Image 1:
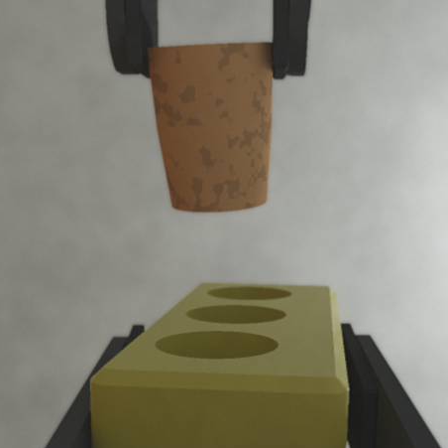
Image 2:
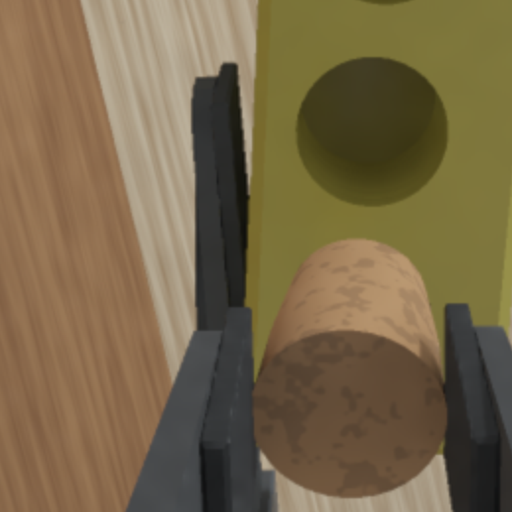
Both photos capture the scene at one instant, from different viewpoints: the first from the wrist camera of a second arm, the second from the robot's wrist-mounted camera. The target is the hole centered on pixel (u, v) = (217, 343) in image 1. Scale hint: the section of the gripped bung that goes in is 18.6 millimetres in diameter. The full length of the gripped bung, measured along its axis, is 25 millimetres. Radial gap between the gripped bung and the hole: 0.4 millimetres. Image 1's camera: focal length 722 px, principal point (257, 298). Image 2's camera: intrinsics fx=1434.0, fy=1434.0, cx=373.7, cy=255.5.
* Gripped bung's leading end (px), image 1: (219, 203)
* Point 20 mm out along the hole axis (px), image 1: (217, 215)
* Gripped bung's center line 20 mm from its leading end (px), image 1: (211, 77)
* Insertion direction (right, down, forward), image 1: [-0.01, 0.99, 0.16]
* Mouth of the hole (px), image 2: (359, 324)
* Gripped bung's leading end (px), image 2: (357, 301)
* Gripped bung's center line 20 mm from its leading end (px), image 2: (350, 391)
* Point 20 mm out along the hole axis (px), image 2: (362, 381)
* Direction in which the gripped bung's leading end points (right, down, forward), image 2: [0.03, -0.43, 0.90]
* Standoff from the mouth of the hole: 21.5 mm
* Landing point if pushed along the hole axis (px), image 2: (355, 248)
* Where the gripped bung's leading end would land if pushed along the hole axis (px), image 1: (218, 329)

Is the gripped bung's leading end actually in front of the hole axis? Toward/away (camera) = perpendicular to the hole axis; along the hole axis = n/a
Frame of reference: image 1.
No

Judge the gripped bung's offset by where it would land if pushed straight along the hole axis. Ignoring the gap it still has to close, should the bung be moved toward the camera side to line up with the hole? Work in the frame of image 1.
Yes

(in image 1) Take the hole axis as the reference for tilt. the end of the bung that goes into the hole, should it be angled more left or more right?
left

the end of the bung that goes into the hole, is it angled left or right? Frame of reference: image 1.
right

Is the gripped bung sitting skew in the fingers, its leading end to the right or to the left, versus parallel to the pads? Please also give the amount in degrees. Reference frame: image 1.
Right, 3°

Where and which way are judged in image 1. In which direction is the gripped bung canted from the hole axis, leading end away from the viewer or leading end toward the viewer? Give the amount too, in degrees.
Away, 9°

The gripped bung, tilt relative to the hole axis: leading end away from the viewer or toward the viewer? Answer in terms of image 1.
Away
